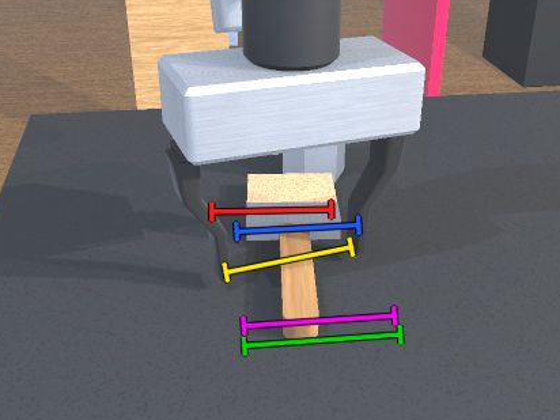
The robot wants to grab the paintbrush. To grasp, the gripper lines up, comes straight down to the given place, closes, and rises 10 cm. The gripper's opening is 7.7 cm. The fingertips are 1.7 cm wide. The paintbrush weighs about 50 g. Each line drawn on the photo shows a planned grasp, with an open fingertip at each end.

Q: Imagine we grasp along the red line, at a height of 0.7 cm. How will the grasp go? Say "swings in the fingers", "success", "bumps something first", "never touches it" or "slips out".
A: bumps something first
